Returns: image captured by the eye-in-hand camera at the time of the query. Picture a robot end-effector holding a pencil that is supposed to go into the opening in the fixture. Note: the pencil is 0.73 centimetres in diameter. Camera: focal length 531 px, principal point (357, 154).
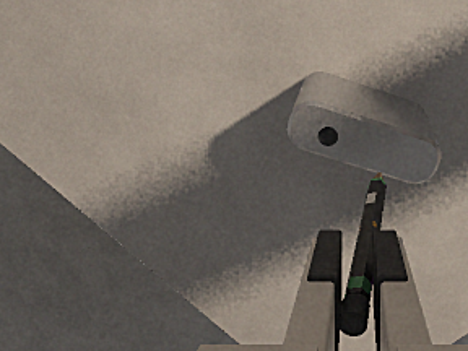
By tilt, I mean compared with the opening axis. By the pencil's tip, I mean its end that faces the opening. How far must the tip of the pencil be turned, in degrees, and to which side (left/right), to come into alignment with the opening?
6.3 degrees, left

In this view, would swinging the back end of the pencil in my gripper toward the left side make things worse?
Yes

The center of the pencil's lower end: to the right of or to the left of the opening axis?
right

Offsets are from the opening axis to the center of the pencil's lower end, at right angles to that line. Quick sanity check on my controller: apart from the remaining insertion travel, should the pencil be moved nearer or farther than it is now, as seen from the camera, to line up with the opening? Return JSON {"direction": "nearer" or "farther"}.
{"direction": "nearer"}
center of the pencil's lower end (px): (380, 171)
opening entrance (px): (328, 136)
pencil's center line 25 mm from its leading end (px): (375, 198)
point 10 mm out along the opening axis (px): (326, 144)
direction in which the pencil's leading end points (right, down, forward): [0.11, -0.36, 0.93]
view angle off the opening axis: 20.2°
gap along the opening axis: 12 mm
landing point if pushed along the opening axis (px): (379, 160)
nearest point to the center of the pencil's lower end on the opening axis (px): (326, 146)
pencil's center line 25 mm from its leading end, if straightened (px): (382, 198)
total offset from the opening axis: 24 mm
